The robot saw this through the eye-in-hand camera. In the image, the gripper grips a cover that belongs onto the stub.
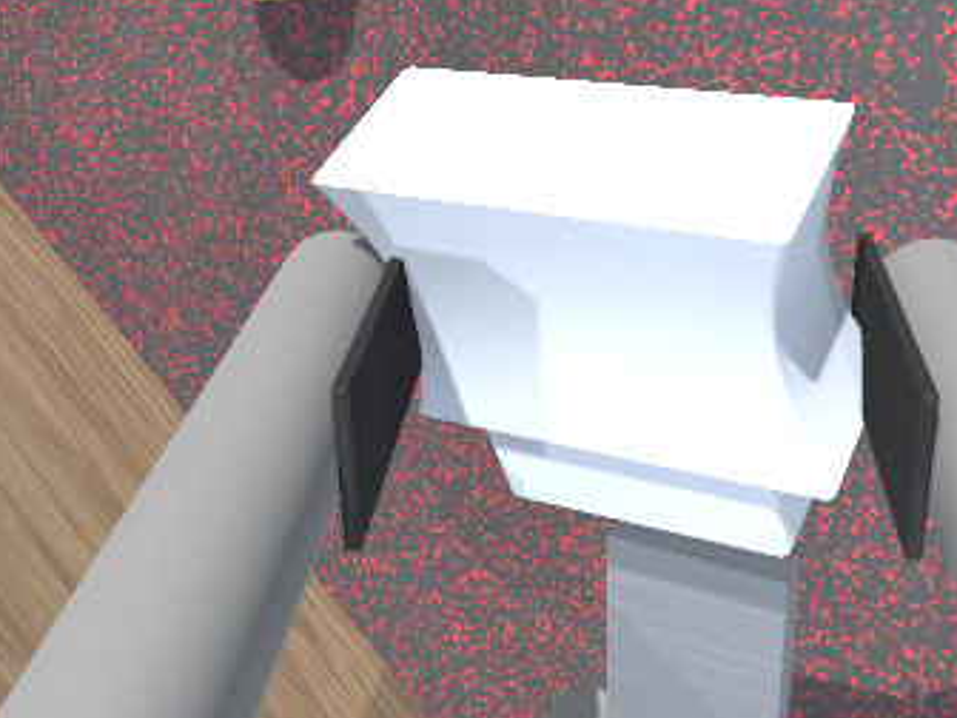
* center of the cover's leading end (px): [669, 471]
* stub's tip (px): [702, 547]
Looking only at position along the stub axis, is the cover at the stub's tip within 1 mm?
no
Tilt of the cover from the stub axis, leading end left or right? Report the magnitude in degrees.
12° right
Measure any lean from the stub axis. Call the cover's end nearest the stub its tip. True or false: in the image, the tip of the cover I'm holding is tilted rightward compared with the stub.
True
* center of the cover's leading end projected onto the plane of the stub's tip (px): [667, 569]
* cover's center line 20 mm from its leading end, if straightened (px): [676, 249]
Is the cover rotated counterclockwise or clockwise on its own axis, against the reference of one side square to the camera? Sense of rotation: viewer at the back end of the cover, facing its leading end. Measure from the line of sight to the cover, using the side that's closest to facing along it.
clockwise
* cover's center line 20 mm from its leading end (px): [618, 298]
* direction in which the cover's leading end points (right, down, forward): [0.21, 0.71, 0.67]
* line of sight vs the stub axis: 54°
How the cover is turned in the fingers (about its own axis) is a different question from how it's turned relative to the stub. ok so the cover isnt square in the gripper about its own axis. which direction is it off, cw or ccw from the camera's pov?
cw
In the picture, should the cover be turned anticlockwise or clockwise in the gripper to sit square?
anticlockwise
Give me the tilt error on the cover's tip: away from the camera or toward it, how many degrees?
Away from the camera, 18°
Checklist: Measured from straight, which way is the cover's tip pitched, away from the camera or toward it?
The tip is pitched 18° away from the camera.
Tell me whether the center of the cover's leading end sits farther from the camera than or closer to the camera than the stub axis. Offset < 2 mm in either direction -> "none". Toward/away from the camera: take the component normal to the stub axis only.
closer
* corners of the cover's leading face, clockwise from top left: [568, 395], [834, 446], [788, 561], [510, 496]
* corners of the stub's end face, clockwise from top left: [623, 513], [800, 560], [788, 584], [606, 535]
